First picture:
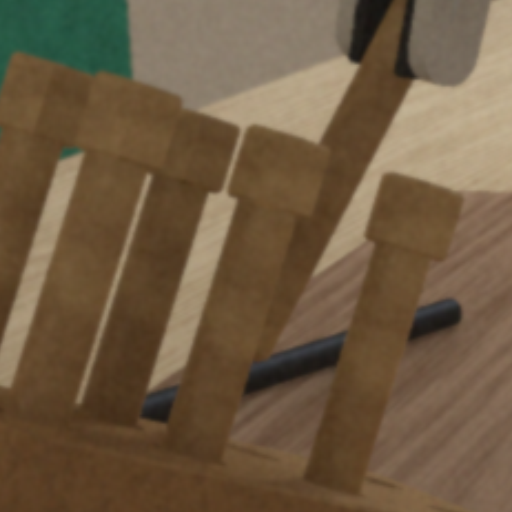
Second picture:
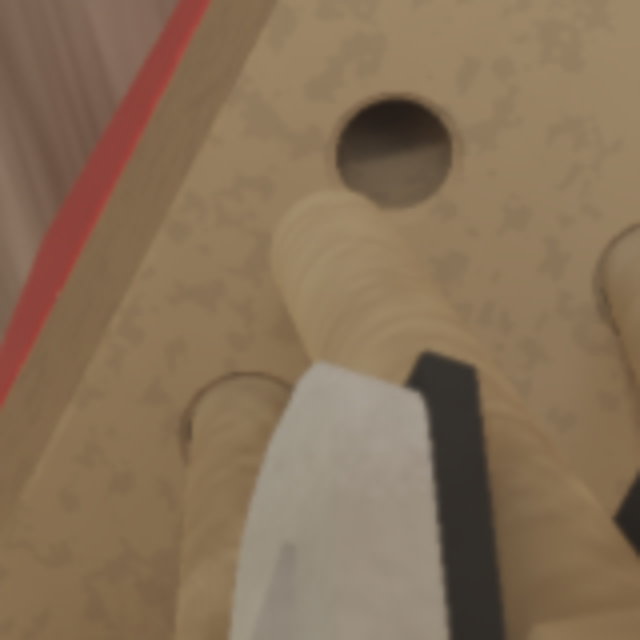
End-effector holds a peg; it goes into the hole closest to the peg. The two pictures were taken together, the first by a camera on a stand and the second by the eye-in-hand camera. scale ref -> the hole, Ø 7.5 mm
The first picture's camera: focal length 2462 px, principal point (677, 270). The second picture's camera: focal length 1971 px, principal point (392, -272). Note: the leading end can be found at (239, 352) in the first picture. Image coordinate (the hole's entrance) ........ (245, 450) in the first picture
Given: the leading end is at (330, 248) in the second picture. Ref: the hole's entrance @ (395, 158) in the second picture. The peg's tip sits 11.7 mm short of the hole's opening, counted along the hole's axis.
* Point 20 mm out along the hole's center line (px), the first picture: (291, 301)
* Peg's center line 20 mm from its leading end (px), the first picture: (312, 215)
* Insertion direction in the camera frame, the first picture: [-0.29, 0.96, -0.04]
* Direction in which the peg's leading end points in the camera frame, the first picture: [-0.44, 0.89, -0.15]
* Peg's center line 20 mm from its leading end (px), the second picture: (392, 353)
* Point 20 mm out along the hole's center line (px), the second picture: (417, 296)
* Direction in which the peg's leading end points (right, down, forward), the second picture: [-0.18, 0.01, 0.98]
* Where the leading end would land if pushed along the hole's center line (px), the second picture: (325, 171)
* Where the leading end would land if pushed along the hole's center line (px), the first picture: (212, 440)
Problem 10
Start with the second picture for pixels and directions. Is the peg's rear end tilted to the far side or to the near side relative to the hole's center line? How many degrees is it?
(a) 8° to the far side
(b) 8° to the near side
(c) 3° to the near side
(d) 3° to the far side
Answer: b
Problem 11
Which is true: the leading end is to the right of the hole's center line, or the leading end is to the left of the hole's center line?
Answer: Left
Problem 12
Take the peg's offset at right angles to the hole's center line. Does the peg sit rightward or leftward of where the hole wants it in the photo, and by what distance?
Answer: Leftward, 4.5 mm
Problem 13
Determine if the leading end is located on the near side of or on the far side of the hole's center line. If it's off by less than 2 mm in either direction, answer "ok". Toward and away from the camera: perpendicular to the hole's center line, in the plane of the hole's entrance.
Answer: ok
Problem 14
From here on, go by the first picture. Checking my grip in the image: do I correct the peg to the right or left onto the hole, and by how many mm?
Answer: Right, 4.3 mm
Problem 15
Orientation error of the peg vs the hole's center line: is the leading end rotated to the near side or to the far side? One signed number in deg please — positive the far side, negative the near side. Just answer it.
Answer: -5
